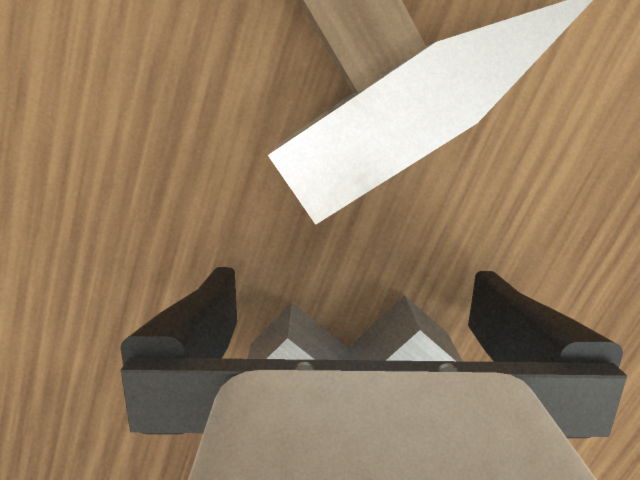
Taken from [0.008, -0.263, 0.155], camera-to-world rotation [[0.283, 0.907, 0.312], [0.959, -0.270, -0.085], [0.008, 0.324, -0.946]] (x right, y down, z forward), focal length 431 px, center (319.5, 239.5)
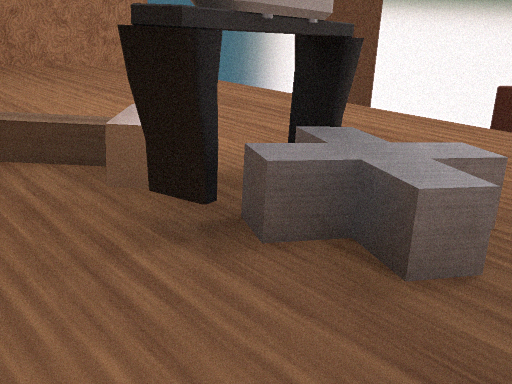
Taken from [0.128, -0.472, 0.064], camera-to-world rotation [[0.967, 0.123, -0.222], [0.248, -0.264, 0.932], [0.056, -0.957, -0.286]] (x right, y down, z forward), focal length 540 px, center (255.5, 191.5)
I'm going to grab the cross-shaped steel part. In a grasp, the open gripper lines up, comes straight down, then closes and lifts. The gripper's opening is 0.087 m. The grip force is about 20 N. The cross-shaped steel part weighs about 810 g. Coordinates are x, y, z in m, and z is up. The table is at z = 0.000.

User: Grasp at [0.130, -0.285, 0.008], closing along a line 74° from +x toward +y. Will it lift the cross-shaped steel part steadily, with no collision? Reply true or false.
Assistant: true
